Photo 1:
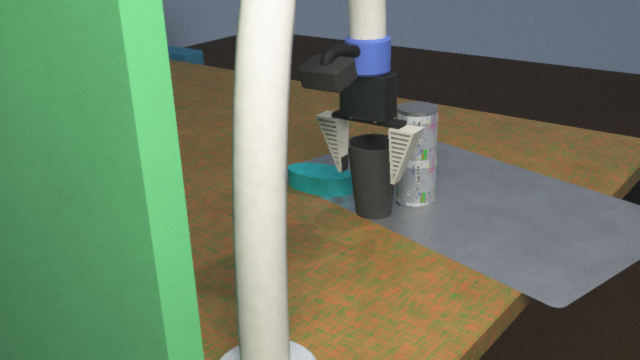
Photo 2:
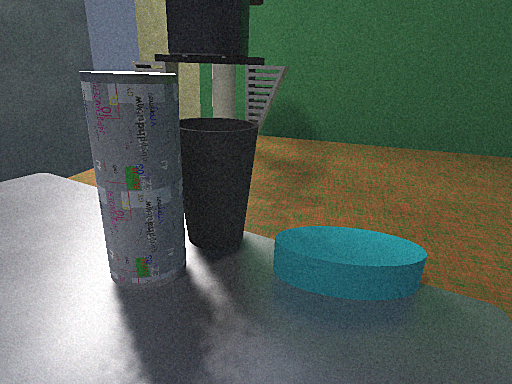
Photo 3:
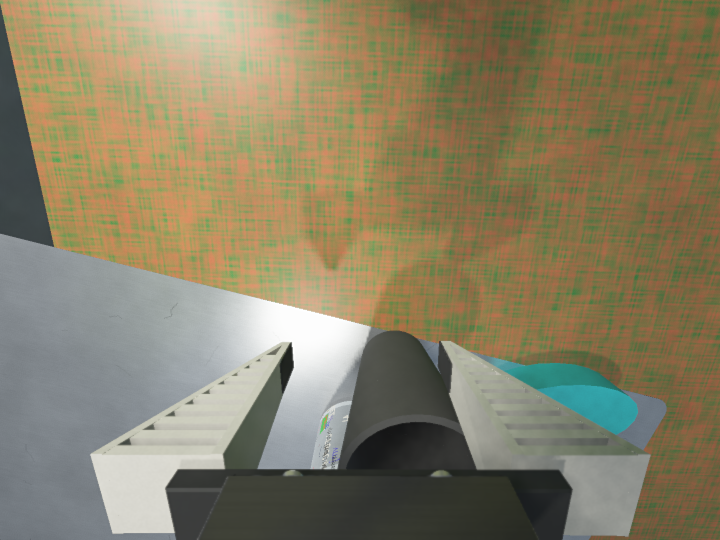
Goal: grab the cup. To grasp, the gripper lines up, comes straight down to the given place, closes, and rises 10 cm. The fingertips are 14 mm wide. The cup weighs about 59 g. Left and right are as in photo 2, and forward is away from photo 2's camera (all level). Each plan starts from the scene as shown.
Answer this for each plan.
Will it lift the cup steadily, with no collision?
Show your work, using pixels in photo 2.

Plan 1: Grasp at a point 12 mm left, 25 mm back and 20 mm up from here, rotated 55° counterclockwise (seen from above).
Open fingertips: [153, 130] and [224, 122]
Their height above the table: 91 mm
Way in: clear.
The fingers overlap it by 7 mm from their tips.
They meet a corner or a slope.
That's too steep for friction to hold.
Answer: No

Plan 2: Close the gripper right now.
Open fingertips: [177, 140] and [246, 146]
Their height above the table: 71 mm
Way in: clear.
Between the pads: nothing. They close 5 mm to the side of it.
Answer: No
